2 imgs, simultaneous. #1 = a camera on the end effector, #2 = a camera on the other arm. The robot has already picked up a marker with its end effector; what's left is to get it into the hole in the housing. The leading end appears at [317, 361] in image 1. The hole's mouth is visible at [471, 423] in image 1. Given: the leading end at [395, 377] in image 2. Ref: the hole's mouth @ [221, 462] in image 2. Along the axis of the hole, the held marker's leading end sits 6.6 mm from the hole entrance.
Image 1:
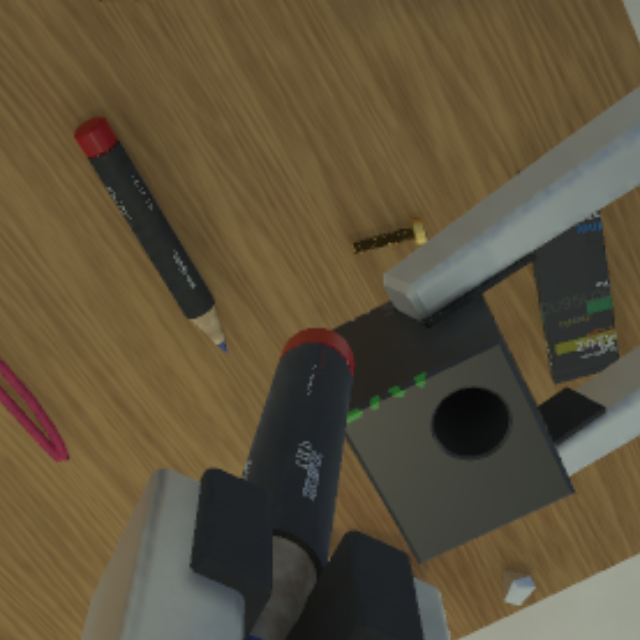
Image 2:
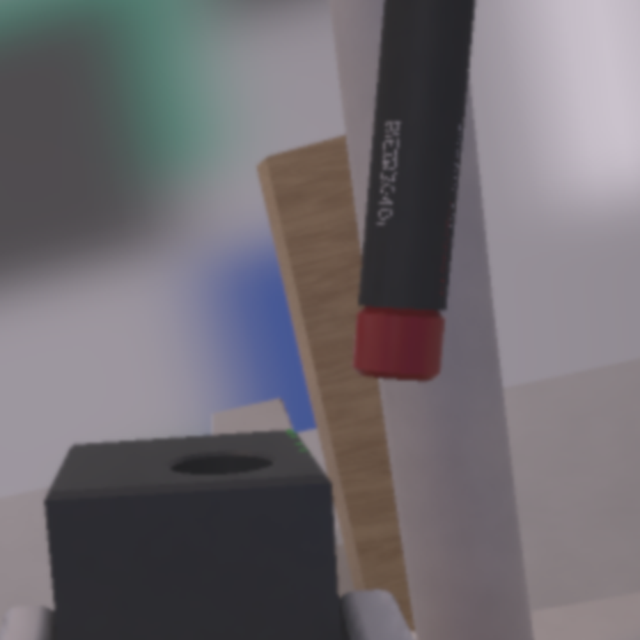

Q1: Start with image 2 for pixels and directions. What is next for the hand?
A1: Swing the marker's rear end 8° left and 4° towards the camera, pivoting on its leading end. Shift the marker 22 mm left and 19 mm towards the camera. Then guide it straight in.
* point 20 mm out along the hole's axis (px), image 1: [491, 481]
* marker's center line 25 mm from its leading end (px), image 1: [305, 414]
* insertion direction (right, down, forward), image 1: [-0.02, -0.57, 0.82]
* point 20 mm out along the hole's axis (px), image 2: [209, 301]
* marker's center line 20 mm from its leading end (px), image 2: [408, 228]
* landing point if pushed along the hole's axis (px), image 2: [397, 425]
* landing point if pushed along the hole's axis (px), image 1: [315, 344]
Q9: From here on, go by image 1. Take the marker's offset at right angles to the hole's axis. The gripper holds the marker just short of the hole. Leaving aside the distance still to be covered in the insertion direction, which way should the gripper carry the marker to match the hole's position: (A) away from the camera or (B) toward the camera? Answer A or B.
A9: A
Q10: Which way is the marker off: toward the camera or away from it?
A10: Toward the camera, 20 mm.
